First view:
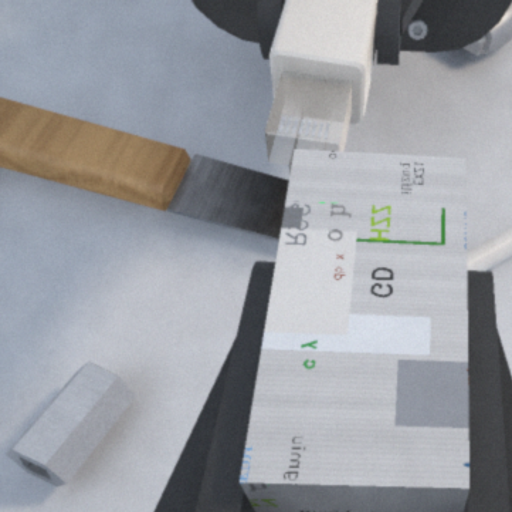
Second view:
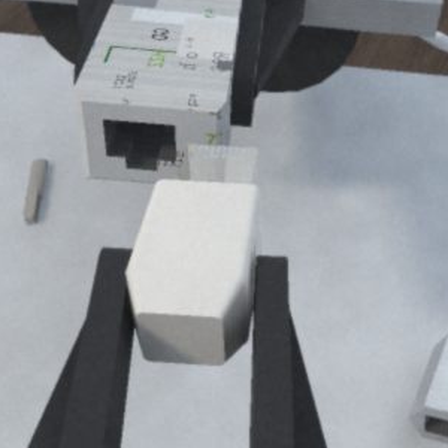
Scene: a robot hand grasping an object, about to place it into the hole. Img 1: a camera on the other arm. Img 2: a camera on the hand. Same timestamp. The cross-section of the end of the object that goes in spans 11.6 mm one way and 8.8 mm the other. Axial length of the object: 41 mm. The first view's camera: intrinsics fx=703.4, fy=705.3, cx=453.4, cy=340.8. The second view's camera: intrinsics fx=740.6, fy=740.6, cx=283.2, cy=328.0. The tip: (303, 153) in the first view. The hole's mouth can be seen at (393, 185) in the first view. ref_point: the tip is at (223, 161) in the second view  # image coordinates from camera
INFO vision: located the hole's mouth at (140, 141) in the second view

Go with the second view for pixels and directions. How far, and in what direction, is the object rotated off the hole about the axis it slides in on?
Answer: 4 degrees counterclockwise
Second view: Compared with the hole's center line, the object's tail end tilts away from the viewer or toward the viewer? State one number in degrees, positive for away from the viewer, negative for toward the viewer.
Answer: 1
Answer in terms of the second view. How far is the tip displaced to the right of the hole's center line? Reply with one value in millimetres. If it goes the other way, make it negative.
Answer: 14
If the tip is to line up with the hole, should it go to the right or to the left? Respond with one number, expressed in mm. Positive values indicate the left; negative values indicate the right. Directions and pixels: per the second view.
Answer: 14
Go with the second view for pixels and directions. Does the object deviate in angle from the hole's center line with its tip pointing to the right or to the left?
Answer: right
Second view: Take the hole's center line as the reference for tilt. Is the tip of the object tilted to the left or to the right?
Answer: The tip is tilted to the right.
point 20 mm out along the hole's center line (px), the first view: (399, 99)
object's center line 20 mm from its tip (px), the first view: (322, 72)
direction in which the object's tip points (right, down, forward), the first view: [-0.06, 0.85, -0.52]
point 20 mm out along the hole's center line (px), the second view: (120, 210)
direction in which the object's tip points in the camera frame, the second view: [0.07, -0.71, 0.70]
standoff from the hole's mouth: 5 mm
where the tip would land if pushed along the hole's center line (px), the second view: (226, 145)
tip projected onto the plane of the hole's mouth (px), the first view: (299, 177)
